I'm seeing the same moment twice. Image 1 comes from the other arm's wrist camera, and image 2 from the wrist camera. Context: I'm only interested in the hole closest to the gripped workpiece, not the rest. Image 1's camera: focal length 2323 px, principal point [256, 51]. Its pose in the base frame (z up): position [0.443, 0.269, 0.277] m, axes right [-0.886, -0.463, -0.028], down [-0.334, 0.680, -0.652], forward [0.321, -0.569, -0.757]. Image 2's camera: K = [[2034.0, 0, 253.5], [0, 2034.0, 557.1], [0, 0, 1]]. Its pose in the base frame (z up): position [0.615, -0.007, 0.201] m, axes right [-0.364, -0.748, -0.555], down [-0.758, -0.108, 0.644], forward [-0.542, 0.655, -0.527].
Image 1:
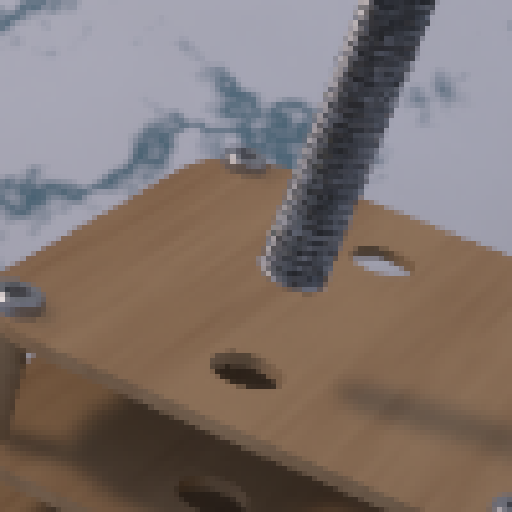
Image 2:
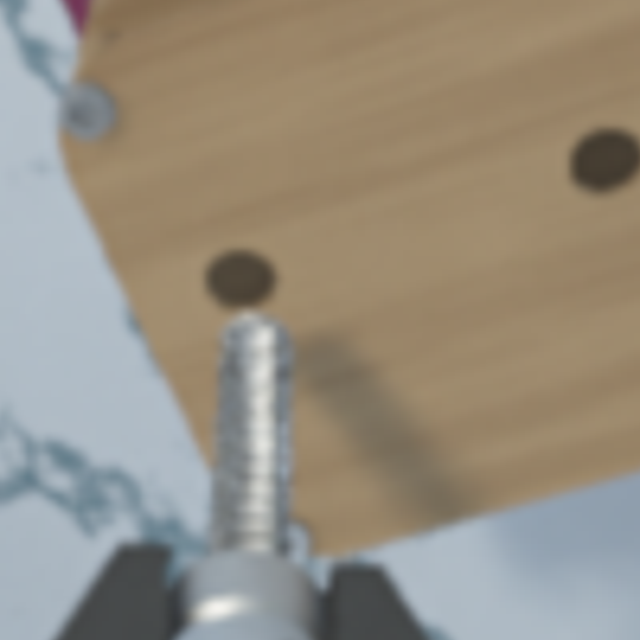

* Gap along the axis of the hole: 12 mm

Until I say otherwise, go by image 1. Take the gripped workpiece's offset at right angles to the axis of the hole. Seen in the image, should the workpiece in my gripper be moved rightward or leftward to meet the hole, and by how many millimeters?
Leftward, 2 mm
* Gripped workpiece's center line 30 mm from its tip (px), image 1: [385, 33]
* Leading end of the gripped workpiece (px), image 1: [291, 275]

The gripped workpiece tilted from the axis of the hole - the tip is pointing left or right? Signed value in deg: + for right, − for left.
-6

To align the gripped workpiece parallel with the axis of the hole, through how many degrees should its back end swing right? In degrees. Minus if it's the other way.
-6
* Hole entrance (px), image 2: [241, 282]
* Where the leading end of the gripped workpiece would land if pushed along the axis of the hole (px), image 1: [265, 370]

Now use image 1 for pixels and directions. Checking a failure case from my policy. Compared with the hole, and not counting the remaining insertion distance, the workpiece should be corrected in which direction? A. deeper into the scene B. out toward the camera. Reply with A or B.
B

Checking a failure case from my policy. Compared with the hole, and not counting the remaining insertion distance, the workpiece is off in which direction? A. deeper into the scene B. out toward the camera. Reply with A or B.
A
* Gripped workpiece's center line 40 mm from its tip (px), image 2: [246, 596]
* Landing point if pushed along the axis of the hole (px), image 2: [260, 288]

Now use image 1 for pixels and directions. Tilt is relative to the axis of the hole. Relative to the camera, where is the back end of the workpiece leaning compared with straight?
Toward the camera

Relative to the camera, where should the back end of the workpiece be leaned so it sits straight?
Away from the camera
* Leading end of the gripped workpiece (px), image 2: [255, 342]
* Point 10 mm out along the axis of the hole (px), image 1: [268, 290]
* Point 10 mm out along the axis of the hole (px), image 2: [236, 326]
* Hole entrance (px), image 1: [246, 370]
